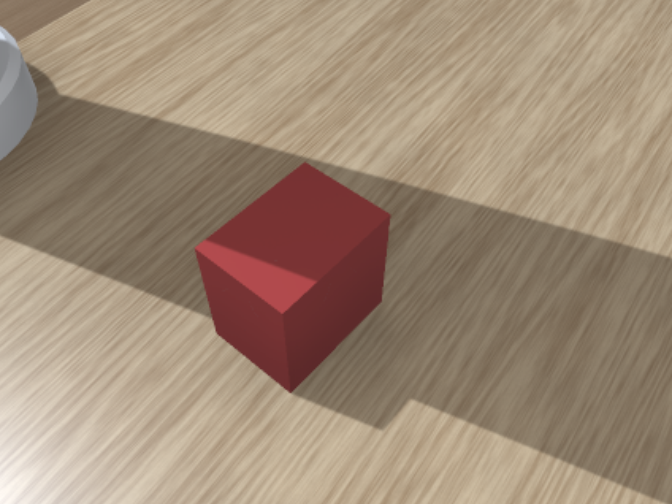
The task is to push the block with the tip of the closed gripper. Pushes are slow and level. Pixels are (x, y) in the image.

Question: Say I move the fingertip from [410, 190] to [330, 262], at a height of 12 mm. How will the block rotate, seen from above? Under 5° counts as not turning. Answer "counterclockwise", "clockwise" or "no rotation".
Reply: no rotation
